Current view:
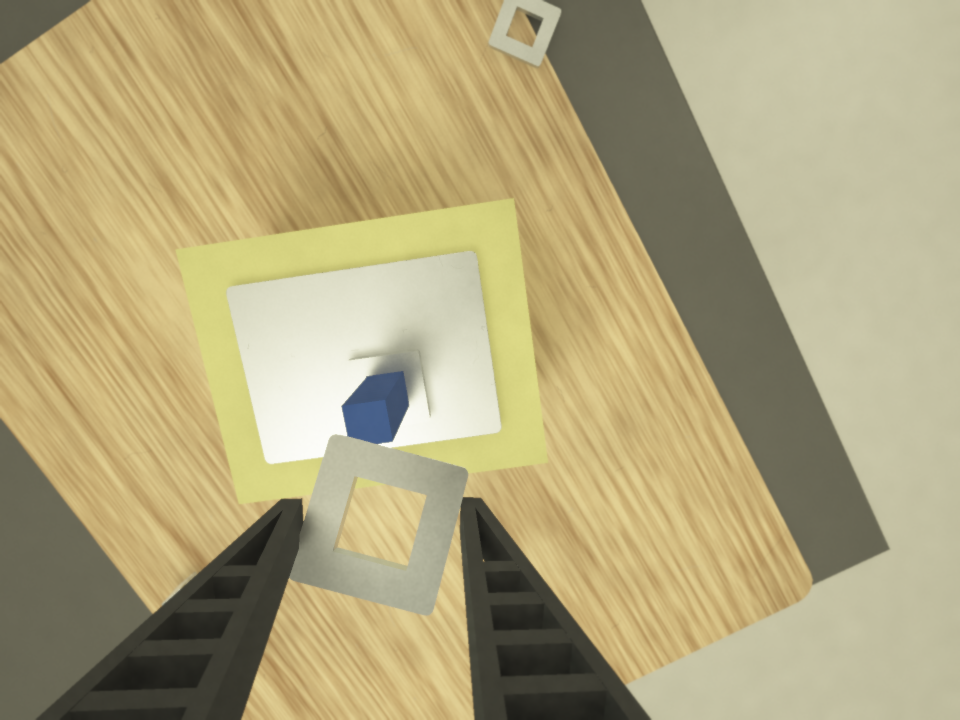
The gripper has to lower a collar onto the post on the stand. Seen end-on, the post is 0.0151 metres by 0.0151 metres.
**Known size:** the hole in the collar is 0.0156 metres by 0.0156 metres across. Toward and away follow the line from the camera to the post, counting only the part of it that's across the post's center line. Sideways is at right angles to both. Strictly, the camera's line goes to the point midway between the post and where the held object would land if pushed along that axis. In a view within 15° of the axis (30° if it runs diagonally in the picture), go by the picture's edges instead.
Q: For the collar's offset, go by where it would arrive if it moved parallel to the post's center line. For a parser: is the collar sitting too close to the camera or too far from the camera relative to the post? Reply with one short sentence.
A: It is too close to the camera.

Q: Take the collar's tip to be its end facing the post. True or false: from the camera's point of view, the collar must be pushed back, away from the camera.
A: True

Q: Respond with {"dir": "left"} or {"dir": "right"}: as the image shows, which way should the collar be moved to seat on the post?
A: {"dir": "left"}

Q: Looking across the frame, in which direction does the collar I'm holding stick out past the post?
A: To the right.

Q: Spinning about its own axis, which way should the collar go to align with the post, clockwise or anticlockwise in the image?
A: It should go anticlockwise.

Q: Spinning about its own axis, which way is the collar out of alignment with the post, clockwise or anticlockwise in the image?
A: It's out clockwise.

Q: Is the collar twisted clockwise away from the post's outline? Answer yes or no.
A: Yes

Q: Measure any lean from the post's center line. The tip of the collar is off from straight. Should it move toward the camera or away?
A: toward

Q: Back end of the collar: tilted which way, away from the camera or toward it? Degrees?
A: Toward the camera, 20°

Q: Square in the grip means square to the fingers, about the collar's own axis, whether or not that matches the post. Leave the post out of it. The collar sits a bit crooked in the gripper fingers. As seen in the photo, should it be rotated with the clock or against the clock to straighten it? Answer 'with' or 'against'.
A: against
